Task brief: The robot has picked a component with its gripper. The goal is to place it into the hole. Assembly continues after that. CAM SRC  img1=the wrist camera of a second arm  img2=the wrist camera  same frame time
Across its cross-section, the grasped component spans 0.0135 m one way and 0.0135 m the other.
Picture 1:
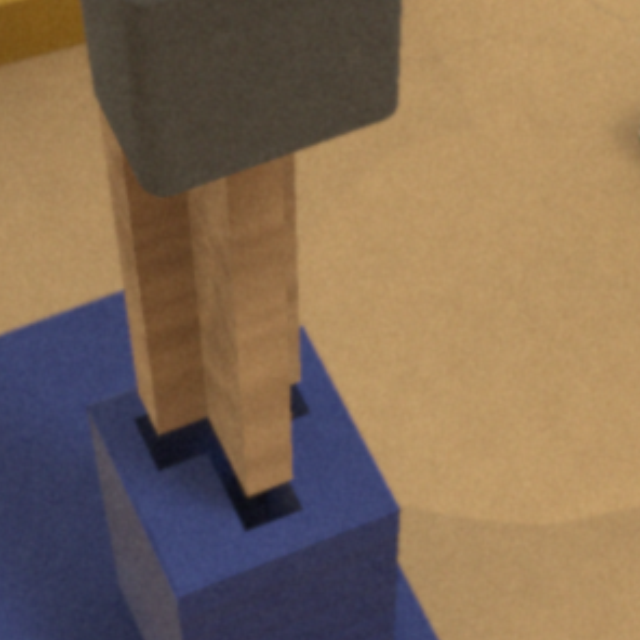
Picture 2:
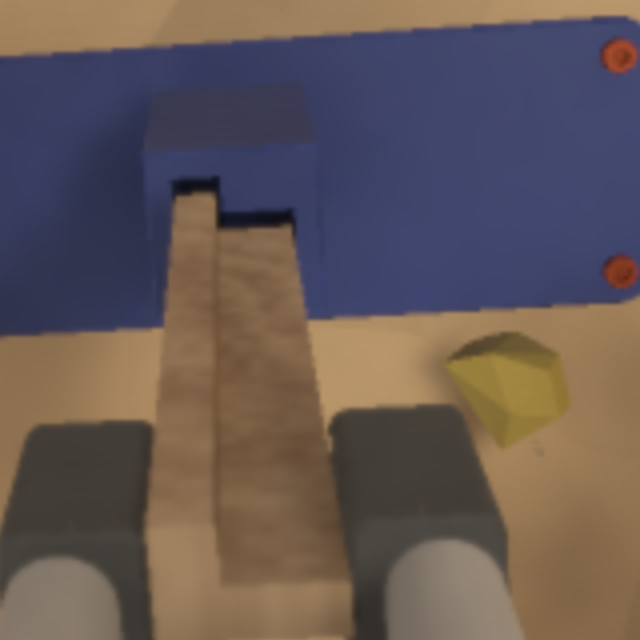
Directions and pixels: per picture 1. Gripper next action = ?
It's lined up and straight, so slide it straight in.
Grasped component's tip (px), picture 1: [239, 426]
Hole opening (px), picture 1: [241, 454]
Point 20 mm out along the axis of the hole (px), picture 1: [232, 328]
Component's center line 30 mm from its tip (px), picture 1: [224, 217]
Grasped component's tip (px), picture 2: [235, 246]
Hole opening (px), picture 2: [235, 233]
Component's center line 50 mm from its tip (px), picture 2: [244, 437]
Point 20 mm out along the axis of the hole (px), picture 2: [237, 292]
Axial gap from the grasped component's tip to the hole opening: 4.8 mm
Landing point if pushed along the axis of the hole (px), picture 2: [235, 233]
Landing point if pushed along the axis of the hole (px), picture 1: [241, 454]
